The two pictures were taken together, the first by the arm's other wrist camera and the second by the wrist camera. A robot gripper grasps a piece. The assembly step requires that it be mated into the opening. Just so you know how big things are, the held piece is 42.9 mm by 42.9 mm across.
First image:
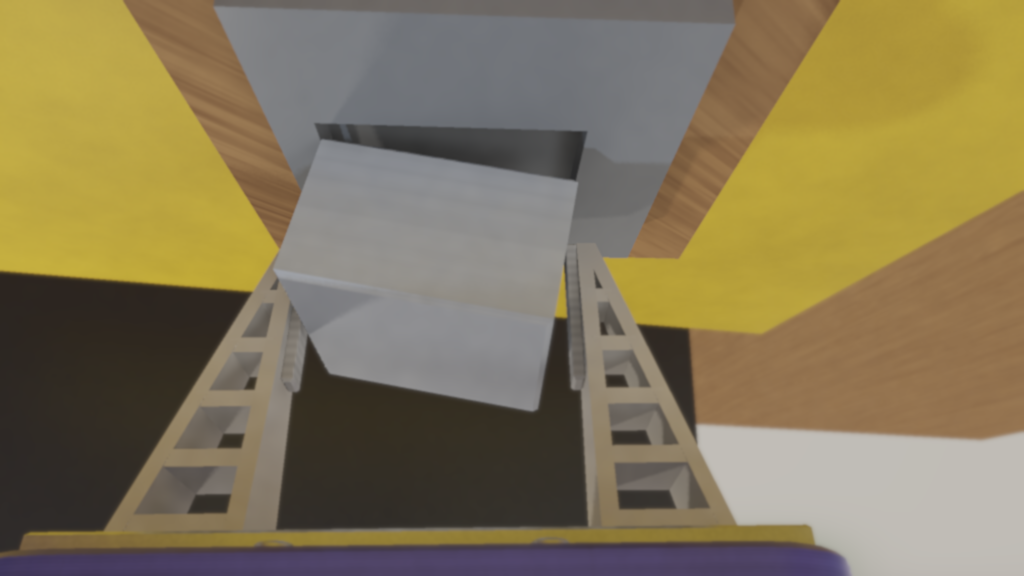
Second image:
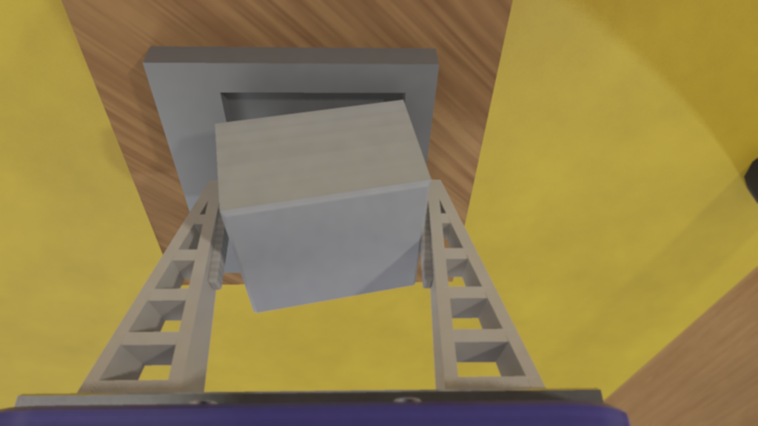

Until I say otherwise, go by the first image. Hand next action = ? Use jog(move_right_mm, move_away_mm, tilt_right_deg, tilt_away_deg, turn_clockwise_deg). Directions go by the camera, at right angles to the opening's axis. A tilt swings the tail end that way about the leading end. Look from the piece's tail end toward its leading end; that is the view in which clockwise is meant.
jog(-0.1, -2.2, 10, 6, 1)

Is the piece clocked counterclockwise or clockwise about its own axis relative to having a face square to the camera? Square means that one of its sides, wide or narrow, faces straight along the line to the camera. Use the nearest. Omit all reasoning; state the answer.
counterclockwise

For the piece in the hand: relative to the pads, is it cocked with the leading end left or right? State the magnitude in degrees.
11 degrees right

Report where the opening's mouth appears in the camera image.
x=456, y=191

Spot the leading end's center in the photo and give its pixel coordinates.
x=455, y=224

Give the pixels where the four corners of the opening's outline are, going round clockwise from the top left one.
x=313, y=123, x=587, y=131, x=561, y=242, x=356, y=237

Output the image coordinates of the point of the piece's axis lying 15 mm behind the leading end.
x=437, y=294

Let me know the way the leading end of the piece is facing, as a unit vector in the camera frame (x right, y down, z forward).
[0.18, -0.87, 0.45]

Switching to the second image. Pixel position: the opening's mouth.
x=318, y=161

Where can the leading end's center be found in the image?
x=316, y=170

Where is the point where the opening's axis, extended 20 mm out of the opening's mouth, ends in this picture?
x=315, y=216

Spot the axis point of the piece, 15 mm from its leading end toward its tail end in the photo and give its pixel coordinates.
x=325, y=216

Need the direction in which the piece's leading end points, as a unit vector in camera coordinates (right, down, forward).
[-0.21, -0.78, 0.58]

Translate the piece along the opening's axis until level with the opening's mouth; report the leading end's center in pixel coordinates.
x=317, y=155

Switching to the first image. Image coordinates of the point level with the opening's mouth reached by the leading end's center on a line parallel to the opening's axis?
x=456, y=196
